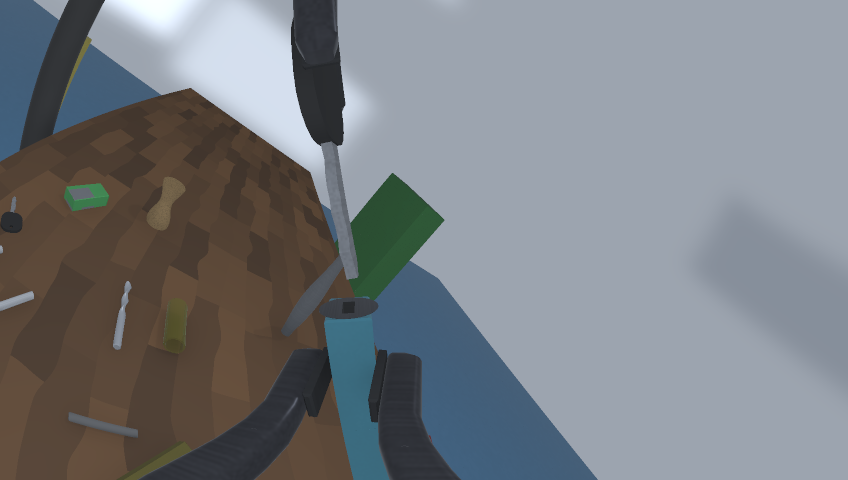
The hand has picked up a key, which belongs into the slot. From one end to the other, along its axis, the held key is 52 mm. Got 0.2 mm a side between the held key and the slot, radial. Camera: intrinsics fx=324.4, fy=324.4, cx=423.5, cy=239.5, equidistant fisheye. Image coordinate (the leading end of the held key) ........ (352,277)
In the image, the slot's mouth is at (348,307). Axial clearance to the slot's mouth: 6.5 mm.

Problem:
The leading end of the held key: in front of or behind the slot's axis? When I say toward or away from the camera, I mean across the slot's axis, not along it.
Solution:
in front
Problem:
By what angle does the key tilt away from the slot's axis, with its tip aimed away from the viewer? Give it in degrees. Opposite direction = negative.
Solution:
-2.7
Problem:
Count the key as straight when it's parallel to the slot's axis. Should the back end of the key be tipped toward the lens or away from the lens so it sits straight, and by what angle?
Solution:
Toward the lens, 2.7°
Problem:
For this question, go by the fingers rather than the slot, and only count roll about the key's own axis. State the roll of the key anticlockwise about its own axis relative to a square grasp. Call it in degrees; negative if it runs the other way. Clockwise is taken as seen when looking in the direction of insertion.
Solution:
-7.7
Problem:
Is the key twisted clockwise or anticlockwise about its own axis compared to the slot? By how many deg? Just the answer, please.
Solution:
clockwise, 7.6°
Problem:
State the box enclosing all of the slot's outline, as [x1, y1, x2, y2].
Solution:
[341, 301, 354, 313]
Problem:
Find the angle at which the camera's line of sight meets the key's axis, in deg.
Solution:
77.3°
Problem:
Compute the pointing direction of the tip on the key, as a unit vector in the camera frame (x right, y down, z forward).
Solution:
[0.16, 0.98, 0.15]
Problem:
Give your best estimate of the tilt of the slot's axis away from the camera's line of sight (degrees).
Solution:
69.4°
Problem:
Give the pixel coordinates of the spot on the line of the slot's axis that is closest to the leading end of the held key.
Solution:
(345,276)
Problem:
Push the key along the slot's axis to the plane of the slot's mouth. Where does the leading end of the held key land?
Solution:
(355,308)
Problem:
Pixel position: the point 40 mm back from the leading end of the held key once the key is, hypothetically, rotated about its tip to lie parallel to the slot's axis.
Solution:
(346,71)
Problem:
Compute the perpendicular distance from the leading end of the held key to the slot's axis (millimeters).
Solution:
1.7 mm
